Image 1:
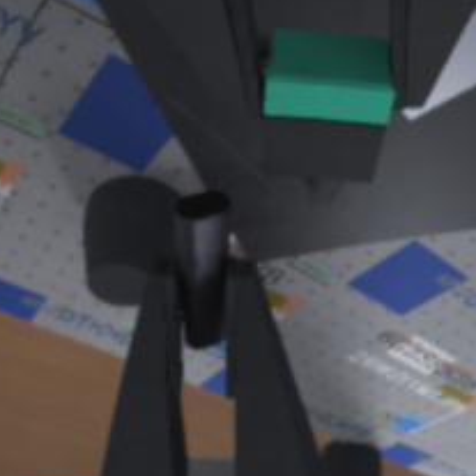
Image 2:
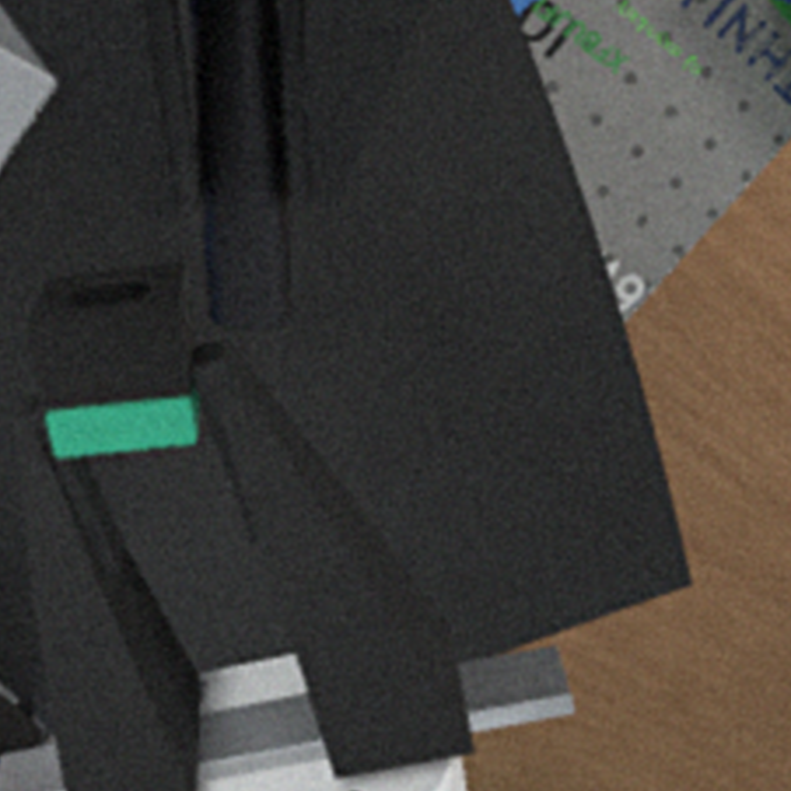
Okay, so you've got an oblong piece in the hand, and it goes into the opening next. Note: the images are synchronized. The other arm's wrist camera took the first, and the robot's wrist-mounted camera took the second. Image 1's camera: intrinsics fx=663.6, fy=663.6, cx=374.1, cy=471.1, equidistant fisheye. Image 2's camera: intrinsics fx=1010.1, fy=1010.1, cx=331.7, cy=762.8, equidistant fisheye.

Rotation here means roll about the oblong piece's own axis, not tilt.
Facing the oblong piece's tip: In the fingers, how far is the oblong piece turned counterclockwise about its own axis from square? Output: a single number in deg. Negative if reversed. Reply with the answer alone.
+22

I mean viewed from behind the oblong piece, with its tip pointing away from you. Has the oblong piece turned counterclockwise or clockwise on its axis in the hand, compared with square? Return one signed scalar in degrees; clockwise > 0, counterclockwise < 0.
+22

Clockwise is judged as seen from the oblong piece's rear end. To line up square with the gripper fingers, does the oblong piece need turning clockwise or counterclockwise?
counterclockwise
